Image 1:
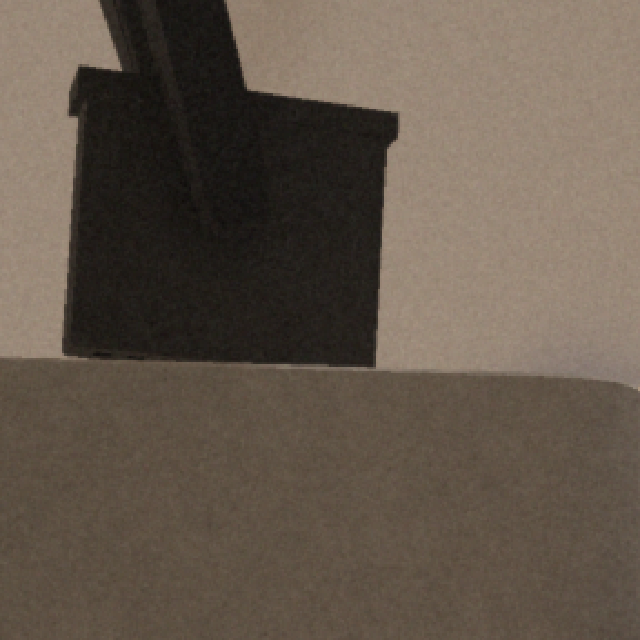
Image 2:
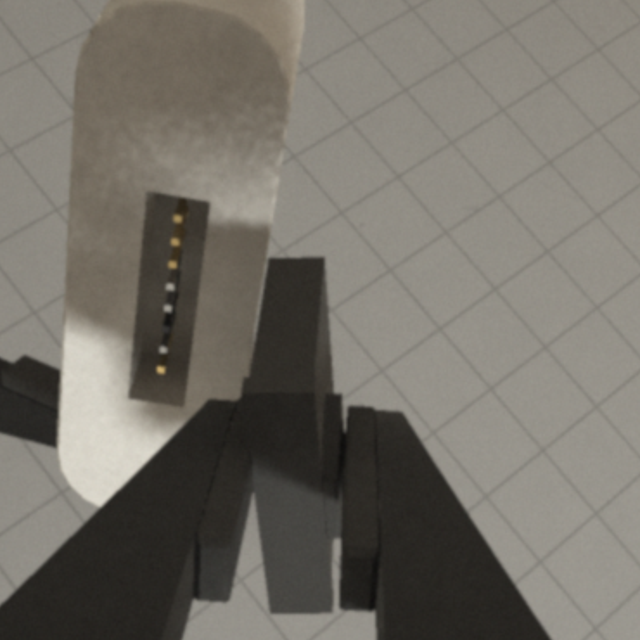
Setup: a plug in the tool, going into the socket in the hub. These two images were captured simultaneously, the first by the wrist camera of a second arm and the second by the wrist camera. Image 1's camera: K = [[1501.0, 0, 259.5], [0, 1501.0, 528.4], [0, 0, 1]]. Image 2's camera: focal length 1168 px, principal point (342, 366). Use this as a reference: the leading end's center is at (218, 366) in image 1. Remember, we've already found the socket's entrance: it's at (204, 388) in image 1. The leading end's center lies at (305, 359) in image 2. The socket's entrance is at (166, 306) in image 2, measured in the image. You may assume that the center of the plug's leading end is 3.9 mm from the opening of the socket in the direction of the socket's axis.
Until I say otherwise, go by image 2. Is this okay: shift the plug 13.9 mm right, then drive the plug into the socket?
Not yet. That move goes the wrong way. Turn the plug 13.0° clockwise, as seen from its back end. Shift the plug 13.9 mm left. Then push it straight in.
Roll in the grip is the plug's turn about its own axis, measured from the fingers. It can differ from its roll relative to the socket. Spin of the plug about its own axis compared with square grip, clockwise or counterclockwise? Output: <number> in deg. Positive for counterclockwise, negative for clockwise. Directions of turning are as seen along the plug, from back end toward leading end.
6.1
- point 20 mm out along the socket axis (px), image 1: (212, 90)
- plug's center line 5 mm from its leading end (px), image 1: (222, 300)
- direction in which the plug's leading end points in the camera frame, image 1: [-0.06, 1.00, -0.07]
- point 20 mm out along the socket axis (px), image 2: (129, 437)
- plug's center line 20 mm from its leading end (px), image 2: (290, 508)
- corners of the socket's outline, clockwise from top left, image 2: (146, 190), (210, 201), (184, 407), (127, 398)
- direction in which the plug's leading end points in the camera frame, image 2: [0.04, -0.61, 0.80]
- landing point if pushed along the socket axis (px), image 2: (307, 336)
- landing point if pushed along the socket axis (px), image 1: (217, 418)
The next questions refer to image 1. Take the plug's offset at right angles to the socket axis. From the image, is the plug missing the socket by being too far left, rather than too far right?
No
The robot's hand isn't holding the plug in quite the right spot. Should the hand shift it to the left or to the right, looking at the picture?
It should shift it to the left.
